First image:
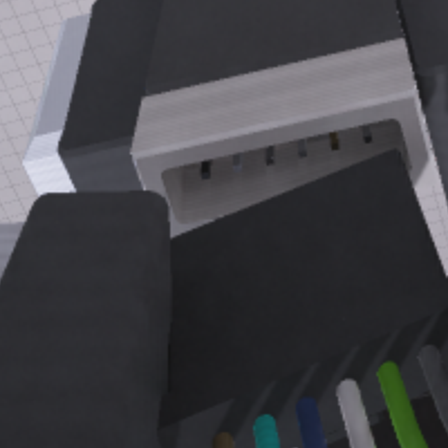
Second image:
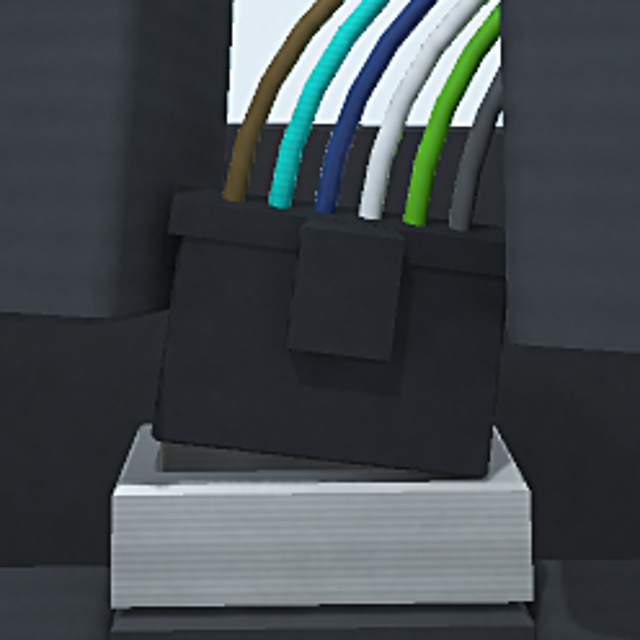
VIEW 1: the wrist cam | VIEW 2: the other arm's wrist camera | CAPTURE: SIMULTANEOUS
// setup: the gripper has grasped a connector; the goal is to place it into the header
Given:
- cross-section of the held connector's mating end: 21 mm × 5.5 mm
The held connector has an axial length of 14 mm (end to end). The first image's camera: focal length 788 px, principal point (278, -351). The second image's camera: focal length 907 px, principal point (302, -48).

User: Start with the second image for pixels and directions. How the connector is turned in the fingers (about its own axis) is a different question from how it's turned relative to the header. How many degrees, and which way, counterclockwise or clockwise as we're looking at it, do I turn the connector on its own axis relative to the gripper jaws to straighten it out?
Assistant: 17 degrees clockwise
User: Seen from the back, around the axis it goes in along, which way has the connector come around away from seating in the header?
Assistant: Counterclockwise
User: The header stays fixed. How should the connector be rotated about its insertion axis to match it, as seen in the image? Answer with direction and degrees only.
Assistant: clockwise 3 degrees
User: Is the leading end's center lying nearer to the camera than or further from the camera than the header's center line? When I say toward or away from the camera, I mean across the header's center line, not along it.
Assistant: Nearer
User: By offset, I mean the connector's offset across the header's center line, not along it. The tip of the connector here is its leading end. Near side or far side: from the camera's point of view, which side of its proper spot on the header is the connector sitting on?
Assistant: Near side
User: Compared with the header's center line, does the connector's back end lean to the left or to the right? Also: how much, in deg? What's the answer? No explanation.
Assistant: 8° right
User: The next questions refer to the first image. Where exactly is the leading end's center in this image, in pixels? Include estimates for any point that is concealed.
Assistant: (292, 214)
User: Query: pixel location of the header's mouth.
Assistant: (286, 172)
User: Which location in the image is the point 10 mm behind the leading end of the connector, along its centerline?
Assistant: (314, 332)
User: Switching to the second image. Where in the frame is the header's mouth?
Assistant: (319, 450)
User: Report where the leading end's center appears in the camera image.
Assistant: (317, 442)
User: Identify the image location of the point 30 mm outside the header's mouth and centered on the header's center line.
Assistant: (316, 0)
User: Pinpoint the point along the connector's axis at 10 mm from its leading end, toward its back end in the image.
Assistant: (338, 282)
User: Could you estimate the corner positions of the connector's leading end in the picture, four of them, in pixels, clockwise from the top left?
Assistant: (157, 406), (467, 442), (489, 482), (149, 442)
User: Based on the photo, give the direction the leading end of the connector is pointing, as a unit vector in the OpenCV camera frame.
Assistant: [-0.14, 0.98, -0.11]
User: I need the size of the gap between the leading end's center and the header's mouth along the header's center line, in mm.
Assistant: 1.6
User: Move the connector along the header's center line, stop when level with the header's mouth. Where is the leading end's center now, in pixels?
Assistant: (317, 469)
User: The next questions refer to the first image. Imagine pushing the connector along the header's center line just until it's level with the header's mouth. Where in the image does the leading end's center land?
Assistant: (292, 198)
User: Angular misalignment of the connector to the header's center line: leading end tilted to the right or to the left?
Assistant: Left
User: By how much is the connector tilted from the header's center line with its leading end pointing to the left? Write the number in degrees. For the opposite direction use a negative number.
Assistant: 8
